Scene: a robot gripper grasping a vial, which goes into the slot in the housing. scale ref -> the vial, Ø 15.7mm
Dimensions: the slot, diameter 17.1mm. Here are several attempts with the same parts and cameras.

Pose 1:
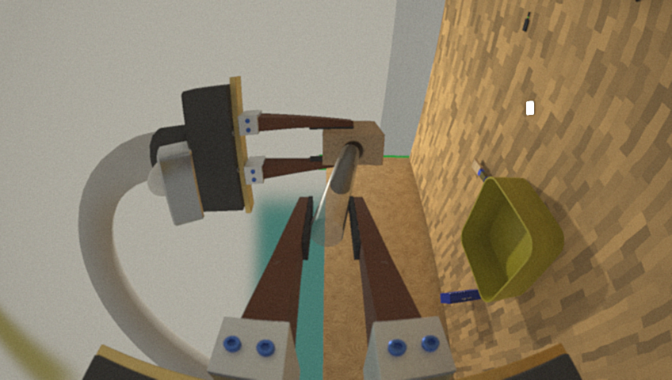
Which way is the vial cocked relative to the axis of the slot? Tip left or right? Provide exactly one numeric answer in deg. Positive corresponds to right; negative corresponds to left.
+9
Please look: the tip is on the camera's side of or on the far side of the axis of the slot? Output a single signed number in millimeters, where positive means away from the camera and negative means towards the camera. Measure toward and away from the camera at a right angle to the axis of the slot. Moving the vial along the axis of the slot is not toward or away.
+0.5
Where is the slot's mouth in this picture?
(353, 151)

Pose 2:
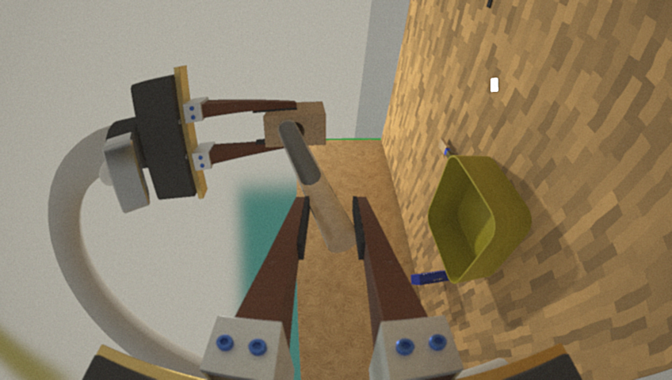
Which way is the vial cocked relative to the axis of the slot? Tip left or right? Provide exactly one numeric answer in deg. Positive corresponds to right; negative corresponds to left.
-19
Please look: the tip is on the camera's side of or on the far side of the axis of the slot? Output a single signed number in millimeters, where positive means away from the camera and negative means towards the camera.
-5.7
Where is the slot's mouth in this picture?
(294, 132)

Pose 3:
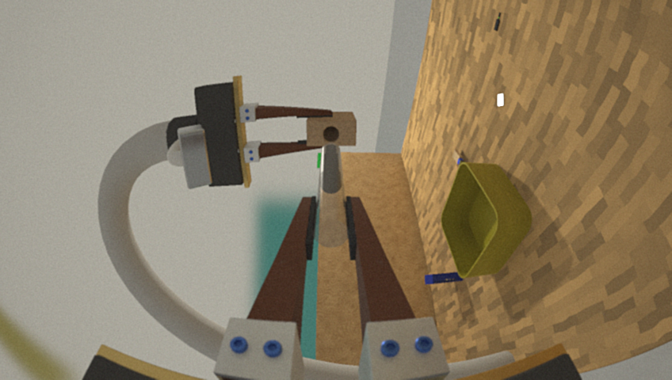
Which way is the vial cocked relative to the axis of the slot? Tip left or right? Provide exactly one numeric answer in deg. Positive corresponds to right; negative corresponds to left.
0
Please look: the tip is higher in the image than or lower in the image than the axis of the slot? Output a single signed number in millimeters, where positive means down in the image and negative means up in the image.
0.0
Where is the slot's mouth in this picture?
(331, 134)

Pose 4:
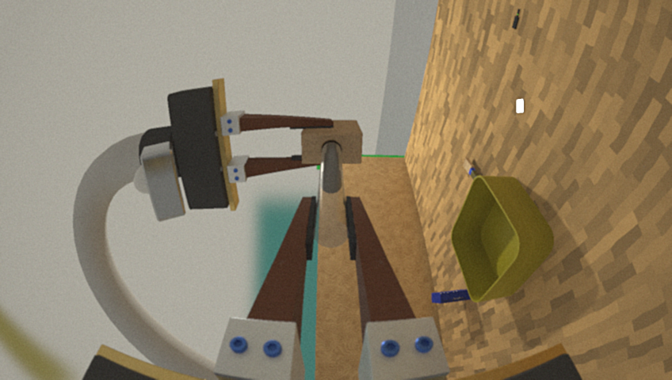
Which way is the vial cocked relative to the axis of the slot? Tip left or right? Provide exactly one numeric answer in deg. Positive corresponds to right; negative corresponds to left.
0
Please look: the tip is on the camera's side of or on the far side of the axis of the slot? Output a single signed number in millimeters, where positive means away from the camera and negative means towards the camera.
-0.5
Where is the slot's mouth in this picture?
(331, 149)
